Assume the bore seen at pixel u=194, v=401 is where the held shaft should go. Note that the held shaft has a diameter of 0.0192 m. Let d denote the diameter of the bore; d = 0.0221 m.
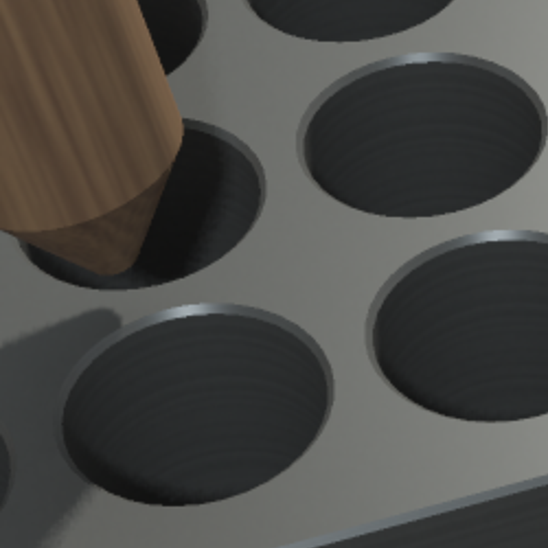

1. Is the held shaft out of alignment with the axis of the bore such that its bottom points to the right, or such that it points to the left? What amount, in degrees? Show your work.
Bottom at (114, 259)
20 mm back along its center line: (36, 74)
If it were straight, that would be at (68, 79)
The difference has a component of 30.8 px to the left
At about 12.68 px/mm, that's 30.8 / 12.68 = 2.4 mm
Its top leans asin(2.4 / 20) = 7° that way, so its bottom points to the right
So: Right, 7 degrees

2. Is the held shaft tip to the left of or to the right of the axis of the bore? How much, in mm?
Left, 3.6 mm

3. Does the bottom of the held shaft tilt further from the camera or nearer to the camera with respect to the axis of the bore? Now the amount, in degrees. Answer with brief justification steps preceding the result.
If it were straight, the held shaft would be seen about 48° from end-on
It's seen about 54° from end-on
Its top leans 54 - 48 = 6° further from the camera, so its bottom points nearer to the camera
So: Nearer, 6 degrees

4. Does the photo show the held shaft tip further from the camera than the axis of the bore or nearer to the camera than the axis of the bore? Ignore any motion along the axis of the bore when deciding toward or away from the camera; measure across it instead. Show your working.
Bottom at (114, 259), bore at (194, 401)
Gap along the axis ≈ 3.7 mm
Pushed straight in, it lands at (122, 290)
Its miss has a component of 124.4 px further from the camera
Scale that way ≈ 8.13 px/mm
Offset = 124.4 / 8.13 = 15.3 mm
So: Further

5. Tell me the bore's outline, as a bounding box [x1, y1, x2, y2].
[60, 308, 326, 500]

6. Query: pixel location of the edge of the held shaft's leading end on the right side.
(137, 251)

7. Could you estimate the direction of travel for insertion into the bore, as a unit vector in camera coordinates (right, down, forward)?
[0.03, 0.71, 0.71]

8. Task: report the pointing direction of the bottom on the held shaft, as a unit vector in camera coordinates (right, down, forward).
[0.17, 0.73, 0.66]
